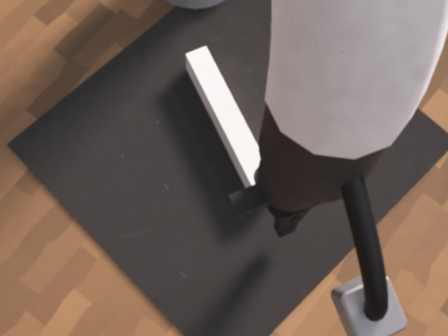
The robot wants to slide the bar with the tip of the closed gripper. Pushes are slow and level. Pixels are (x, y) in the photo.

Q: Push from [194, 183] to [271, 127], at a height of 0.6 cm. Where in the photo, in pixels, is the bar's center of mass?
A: [229, 123]

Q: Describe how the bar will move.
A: It slides, and turns counterclockwise by about 40° (seen from above).
